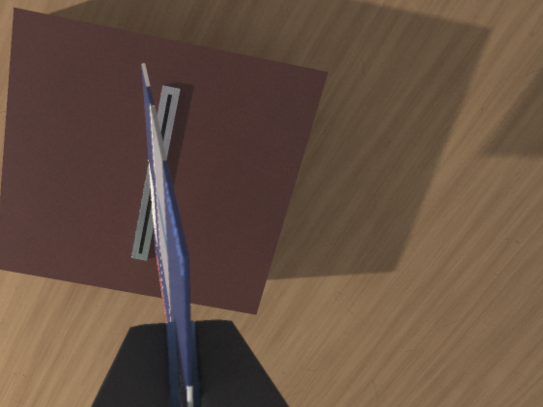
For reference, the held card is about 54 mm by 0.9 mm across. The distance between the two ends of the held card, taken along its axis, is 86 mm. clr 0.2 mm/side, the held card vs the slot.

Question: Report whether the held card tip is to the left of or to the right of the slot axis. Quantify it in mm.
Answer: 1.4 mm left
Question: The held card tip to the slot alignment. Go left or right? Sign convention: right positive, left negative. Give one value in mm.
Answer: 1.4
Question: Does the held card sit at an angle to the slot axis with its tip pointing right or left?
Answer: Left
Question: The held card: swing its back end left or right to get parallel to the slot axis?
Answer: Left
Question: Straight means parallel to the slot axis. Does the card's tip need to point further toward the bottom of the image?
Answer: Yes
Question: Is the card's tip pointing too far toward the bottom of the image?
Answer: No
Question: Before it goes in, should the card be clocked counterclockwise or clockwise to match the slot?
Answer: clockwise
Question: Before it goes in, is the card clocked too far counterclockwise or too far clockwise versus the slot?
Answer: counterclockwise
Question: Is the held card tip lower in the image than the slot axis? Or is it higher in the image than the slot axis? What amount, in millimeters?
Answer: 9.6 mm higher
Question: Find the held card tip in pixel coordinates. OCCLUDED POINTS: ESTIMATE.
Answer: [150, 167]
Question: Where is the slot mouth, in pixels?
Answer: [154, 178]
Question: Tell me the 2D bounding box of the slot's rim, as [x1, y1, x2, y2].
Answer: [138, 97, 171, 251]
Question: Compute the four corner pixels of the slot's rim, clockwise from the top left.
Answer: [167, 97], [171, 97], [142, 251], [138, 251]
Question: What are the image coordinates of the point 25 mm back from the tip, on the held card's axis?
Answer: [158, 211]
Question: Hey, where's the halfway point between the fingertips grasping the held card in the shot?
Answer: [180, 325]
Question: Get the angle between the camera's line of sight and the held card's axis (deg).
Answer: 25
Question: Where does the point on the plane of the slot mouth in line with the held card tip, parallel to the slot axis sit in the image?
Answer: [150, 149]
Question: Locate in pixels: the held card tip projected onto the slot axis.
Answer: [155, 202]
